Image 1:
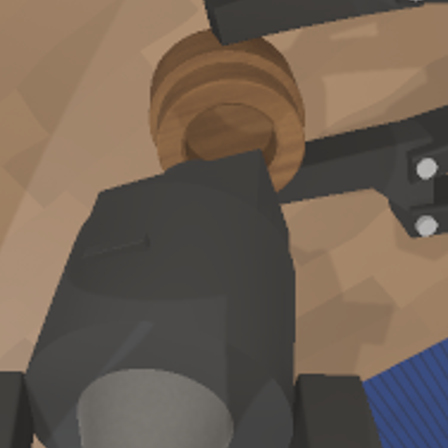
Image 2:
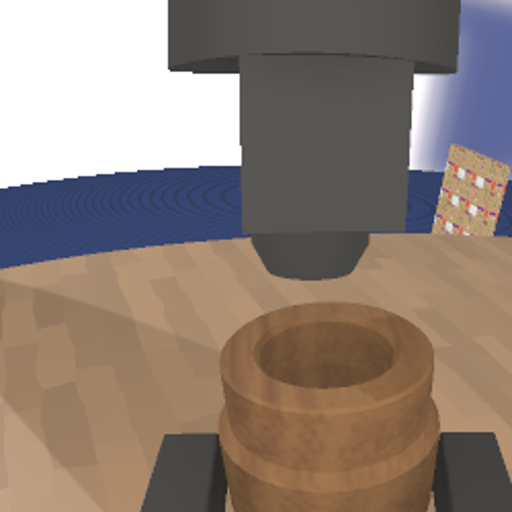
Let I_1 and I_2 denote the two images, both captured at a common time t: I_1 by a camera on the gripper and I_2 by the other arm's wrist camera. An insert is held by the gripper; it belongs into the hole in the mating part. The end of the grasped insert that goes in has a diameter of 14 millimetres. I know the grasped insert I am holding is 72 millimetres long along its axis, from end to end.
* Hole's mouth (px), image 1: (231, 147)
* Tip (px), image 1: (199, 186)
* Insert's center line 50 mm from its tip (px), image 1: (154, 421)
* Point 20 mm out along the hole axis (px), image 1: (241, 212)
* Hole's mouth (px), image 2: (326, 347)
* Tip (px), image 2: (310, 268)
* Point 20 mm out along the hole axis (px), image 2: (321, 183)
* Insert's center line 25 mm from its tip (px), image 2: (312, 62)
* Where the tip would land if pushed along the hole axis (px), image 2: (312, 322)
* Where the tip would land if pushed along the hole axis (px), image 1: (198, 163)
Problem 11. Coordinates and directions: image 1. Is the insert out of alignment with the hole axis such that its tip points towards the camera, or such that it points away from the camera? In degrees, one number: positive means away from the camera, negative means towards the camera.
2
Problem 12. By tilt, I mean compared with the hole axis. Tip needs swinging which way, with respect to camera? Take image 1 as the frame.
Toward the camera.
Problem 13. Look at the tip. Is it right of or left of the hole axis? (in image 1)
Left
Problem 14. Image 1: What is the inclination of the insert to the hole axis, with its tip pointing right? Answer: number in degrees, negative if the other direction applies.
8
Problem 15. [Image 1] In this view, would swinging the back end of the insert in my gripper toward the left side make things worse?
Yes
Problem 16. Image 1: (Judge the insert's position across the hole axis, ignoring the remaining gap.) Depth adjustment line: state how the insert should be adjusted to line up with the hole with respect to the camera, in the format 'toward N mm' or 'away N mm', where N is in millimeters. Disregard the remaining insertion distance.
toward 2.5 mm
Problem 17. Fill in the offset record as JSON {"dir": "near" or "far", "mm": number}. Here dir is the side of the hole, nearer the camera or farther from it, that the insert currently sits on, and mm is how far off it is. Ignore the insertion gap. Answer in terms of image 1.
{"dir": "far", "mm": 2.5}
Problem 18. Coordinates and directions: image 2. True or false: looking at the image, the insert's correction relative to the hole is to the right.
True
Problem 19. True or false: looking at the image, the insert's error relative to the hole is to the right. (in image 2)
False
